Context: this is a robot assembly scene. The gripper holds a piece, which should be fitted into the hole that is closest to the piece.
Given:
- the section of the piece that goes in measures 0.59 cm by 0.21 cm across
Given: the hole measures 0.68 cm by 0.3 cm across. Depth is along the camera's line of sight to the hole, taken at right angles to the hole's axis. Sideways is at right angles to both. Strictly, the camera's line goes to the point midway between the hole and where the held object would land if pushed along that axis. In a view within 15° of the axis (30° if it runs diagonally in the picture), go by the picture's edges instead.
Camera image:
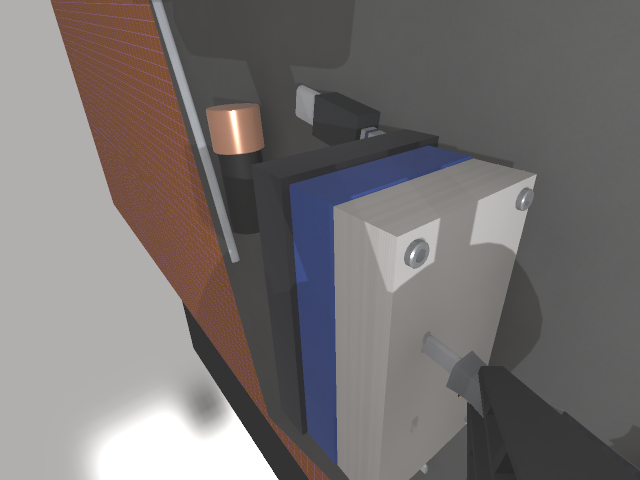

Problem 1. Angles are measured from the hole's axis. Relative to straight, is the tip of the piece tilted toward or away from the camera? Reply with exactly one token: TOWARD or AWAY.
TOWARD
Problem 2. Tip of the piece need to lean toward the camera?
No
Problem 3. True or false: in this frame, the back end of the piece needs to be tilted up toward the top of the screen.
True
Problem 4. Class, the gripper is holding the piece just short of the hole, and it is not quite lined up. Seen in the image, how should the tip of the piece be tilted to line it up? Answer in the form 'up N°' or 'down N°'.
down 4°
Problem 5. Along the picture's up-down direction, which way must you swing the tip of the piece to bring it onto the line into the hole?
Downward
